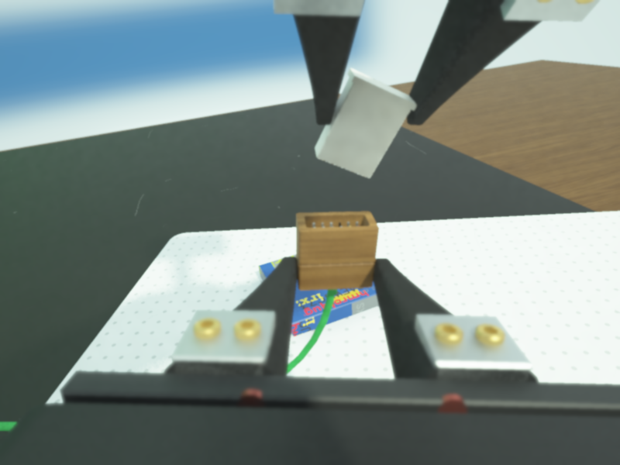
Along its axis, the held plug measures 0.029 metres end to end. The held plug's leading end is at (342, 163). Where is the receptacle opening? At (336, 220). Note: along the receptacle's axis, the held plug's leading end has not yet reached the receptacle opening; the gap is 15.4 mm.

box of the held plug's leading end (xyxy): [314, 147, 370, 179]
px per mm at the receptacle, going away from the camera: 1.3
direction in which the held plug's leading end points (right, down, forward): [-0.41, 0.75, 0.51]
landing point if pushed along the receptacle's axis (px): (339, 203)
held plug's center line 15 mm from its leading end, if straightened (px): (345, 120)
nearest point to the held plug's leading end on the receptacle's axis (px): (339, 177)

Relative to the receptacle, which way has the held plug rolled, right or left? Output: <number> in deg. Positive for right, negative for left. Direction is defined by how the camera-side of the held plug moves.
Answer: -1

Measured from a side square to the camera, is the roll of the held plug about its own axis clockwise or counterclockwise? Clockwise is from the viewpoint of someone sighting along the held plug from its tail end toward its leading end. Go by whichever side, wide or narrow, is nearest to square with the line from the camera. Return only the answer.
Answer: counterclockwise

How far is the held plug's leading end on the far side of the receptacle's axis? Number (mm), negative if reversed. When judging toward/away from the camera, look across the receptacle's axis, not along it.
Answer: 15

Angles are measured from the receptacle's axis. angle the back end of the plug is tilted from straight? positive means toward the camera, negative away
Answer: +4°

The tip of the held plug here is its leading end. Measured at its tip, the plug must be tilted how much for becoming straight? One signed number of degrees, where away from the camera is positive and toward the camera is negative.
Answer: -4°

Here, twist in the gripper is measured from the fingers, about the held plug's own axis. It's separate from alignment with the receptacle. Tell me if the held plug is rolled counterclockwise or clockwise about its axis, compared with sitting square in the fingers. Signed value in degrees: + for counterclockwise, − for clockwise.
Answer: -2

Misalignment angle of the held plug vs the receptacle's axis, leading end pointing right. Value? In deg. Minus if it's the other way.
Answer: -23

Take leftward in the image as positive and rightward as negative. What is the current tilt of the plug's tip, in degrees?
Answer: 23°
